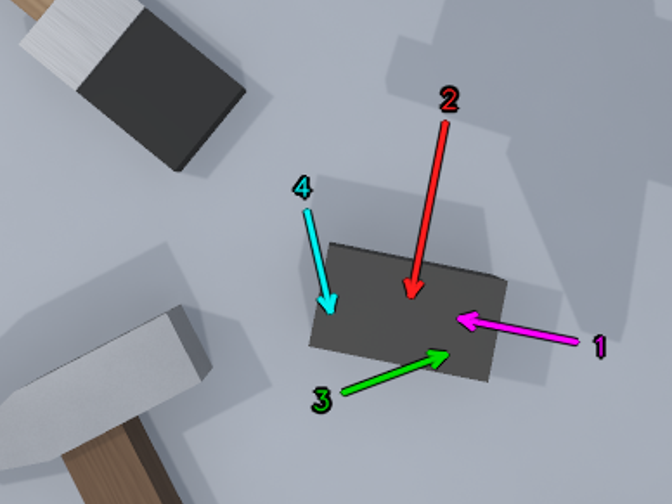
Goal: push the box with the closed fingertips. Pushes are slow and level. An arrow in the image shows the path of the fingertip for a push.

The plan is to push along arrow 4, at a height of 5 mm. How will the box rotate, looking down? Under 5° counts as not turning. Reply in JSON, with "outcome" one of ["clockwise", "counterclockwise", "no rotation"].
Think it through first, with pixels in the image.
The push goes from [307, 211] to [330, 311].
In the image, it goes mostly down.
The center of mass is at [405, 308].
The push's line passes left of the center of mass.
Pushing down, left of the center of mass, turns it counterclockwise.
Answer: {"outcome": "counterclockwise"}
